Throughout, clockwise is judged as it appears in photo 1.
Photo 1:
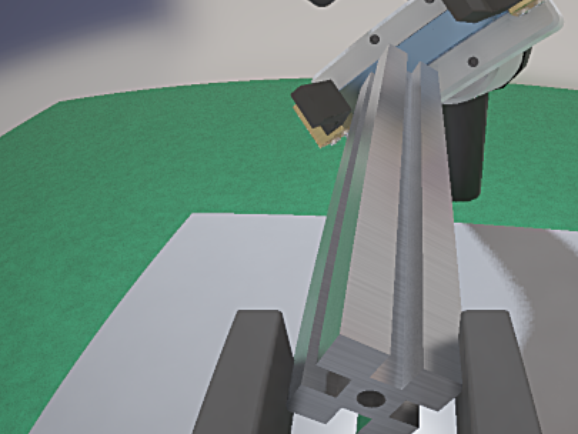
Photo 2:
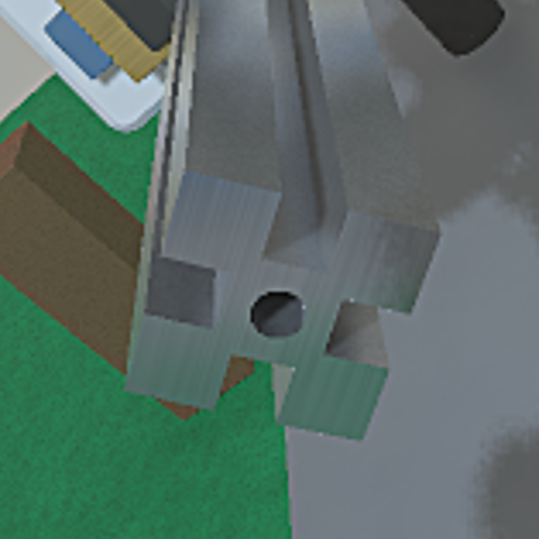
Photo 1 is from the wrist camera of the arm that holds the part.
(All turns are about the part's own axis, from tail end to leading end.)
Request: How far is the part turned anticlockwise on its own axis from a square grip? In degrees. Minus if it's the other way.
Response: -31.6
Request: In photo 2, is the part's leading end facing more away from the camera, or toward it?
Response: toward
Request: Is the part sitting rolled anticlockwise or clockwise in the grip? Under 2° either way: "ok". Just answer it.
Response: clockwise
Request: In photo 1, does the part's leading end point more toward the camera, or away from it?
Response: away
